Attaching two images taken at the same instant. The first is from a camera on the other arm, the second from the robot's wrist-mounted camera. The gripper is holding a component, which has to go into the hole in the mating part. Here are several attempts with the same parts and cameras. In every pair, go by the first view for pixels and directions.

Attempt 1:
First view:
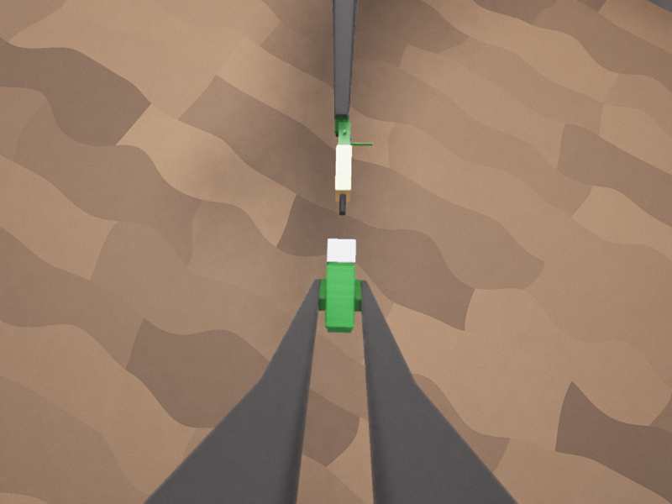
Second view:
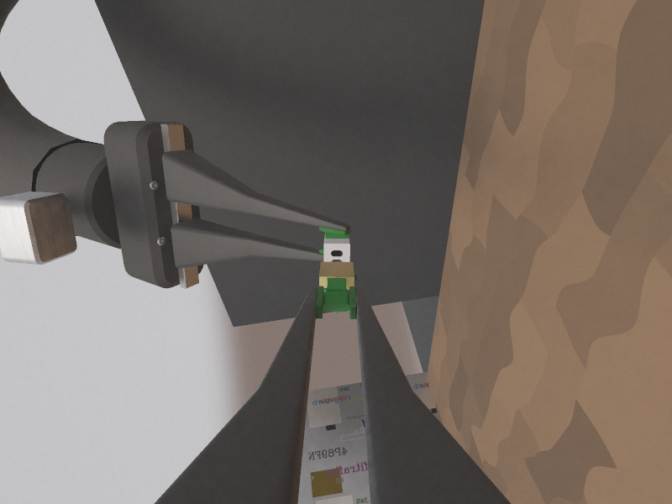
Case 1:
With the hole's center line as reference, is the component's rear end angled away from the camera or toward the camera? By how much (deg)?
0°
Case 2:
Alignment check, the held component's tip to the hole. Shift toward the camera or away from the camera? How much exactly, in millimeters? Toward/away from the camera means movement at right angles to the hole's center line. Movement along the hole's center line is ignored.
0.0 mm
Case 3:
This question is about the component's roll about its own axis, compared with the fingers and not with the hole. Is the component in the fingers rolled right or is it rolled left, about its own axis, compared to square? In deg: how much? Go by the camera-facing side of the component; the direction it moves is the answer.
0°

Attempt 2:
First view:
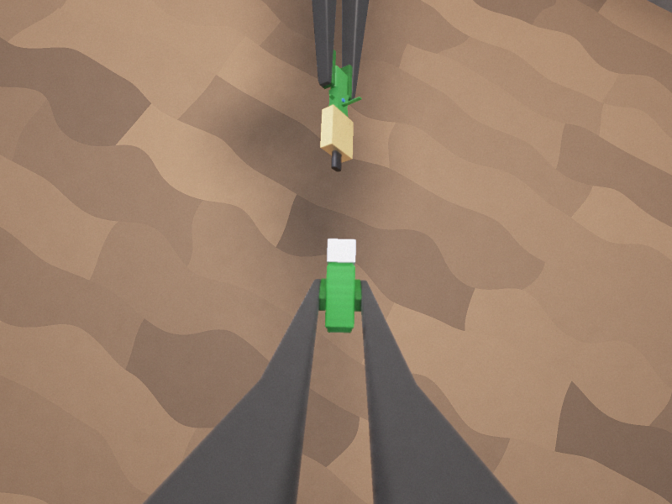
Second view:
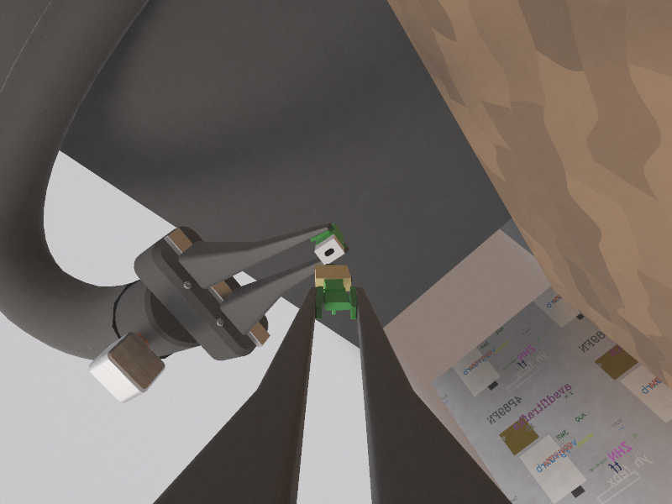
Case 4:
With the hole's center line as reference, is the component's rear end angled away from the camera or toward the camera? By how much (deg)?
5° away
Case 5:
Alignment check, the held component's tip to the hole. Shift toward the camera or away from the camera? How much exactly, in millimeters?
2.9 mm toward
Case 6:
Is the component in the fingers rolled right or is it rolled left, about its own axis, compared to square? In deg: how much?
0°

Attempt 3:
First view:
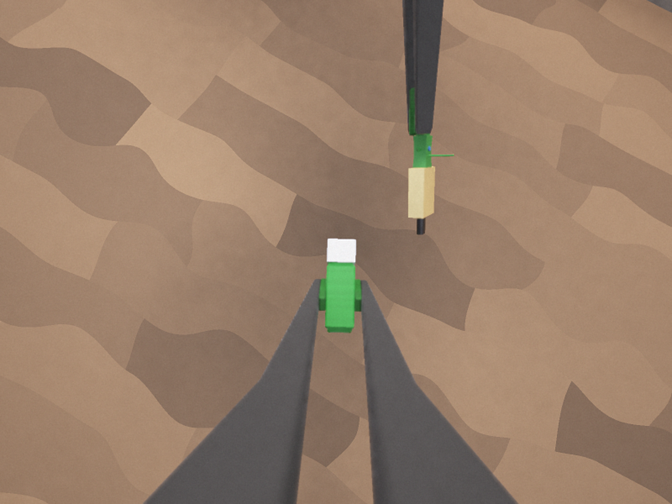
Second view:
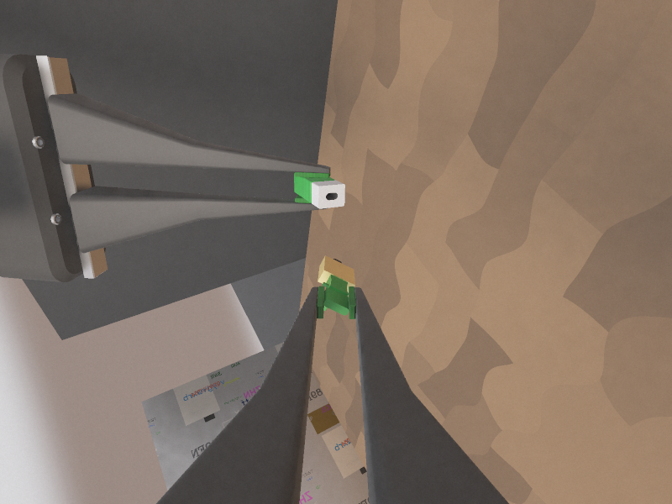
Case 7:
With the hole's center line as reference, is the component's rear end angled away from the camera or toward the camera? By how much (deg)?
26° toward
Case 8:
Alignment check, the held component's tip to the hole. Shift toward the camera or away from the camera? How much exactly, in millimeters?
3.4 mm toward
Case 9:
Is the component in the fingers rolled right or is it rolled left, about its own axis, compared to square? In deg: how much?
27° left

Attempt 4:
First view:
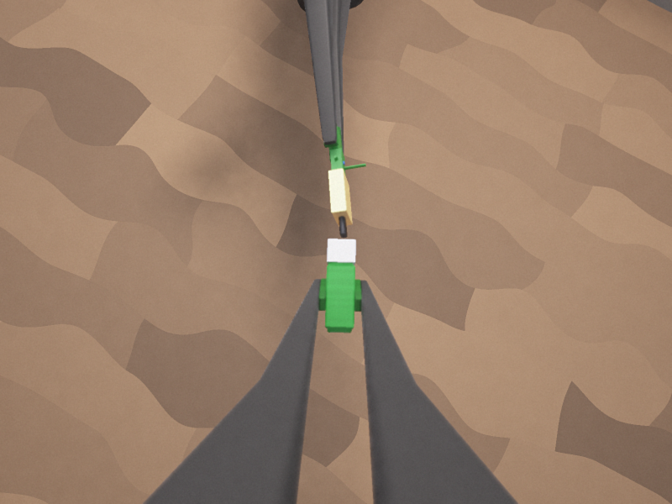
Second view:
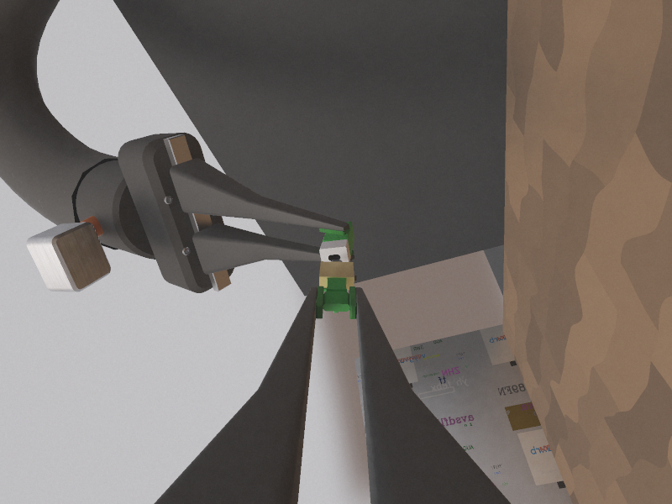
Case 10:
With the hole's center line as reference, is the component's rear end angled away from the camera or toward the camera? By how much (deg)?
8° away
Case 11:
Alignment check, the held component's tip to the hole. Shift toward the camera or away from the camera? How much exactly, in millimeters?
1.3 mm toward
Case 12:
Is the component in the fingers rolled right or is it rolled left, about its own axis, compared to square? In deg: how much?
1° left

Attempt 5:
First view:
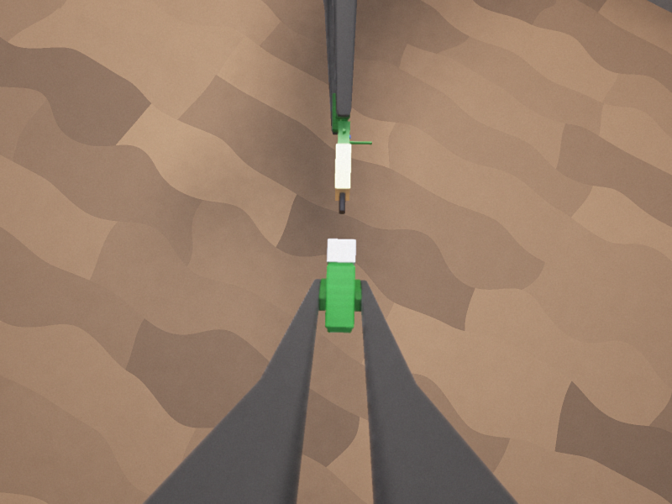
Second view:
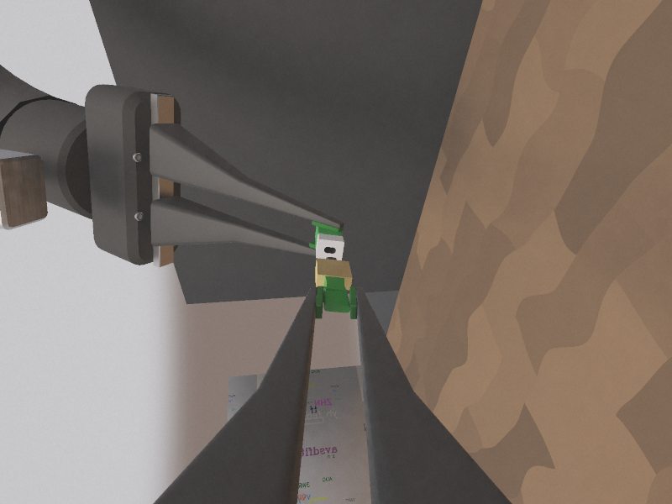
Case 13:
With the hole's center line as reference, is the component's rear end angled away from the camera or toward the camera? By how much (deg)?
0°
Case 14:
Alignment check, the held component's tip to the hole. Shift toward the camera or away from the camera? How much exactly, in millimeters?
0.0 mm
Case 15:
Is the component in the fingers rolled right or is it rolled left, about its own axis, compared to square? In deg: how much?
7° left
